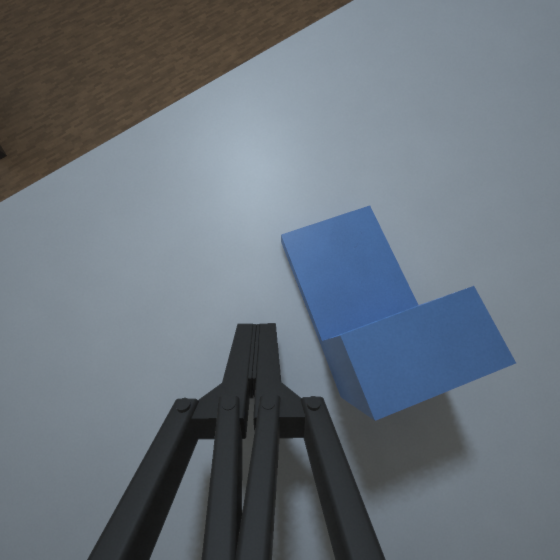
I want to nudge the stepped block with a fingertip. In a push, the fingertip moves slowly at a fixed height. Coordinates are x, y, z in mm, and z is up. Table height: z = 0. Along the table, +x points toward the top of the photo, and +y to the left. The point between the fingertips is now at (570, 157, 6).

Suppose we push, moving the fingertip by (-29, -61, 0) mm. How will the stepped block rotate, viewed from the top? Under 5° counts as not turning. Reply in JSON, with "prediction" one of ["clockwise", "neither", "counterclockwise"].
{"prediction": "counterclockwise"}
